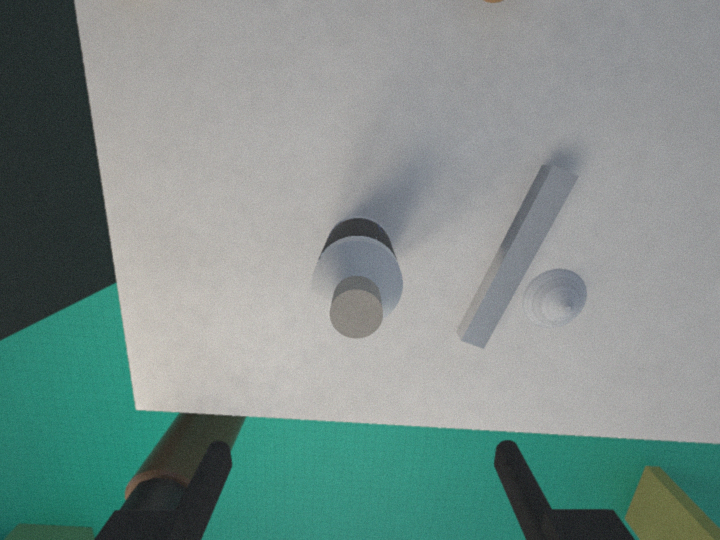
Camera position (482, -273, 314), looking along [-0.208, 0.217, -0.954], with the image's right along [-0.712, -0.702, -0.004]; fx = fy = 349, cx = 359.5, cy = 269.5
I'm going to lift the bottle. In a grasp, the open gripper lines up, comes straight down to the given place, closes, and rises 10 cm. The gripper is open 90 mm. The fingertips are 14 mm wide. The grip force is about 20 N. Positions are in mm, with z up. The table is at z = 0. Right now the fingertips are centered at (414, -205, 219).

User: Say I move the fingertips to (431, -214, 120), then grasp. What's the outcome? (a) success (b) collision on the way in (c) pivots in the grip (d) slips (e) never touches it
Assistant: a
